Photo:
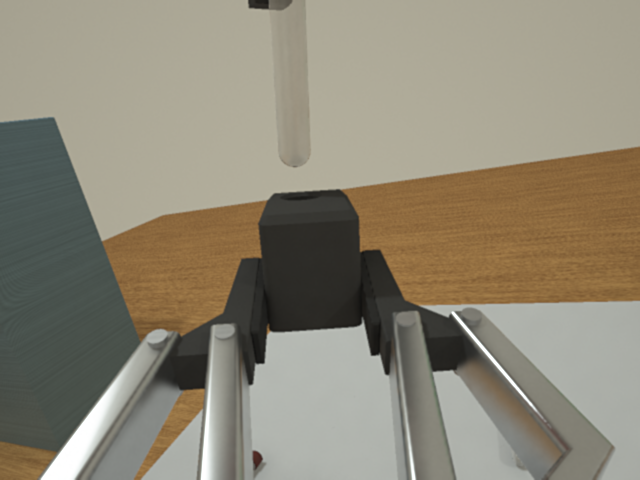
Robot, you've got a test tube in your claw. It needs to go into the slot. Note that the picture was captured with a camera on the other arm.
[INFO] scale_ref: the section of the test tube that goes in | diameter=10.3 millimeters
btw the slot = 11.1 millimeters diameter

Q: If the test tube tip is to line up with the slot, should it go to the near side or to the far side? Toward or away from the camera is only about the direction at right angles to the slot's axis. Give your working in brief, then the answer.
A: Tip at [295, 166], slot at [301, 196]
Gap along the axis ≈ 8.4 mm
Pushed straight in, it lands at [297, 192]
Its miss has a component of 3.9 px to the far side
Scale that way ≈ 0.56 px/mm
Offset = 3.9 / 0.56 = 7.0 mm
Answer: near side
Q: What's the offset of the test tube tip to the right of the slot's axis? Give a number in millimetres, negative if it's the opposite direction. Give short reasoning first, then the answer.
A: Tip at [295, 166], slot at [301, 196]
Gap along the axis ≈ 8.4 mm
Pushed straight in, it lands at [297, 192]
Its miss has a component of 3.7 px left
Scale that way ≈ 3.15 px/mm
Offset = 3.7 / 3.15 = 1.2 mm
Answer: -1.2
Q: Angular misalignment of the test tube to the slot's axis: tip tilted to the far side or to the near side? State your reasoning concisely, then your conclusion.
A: If it were straight, the test tube would be seen about 83° from end-on
It's seen about 79° from end-on
Its tail end leans 83 - 79 = 4° to the near side, so its tip points to the far side
Answer: far side
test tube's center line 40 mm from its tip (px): [288, 27]
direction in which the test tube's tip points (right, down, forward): [0.03, 0.93, 0.36]
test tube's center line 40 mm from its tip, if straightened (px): [285, 29]
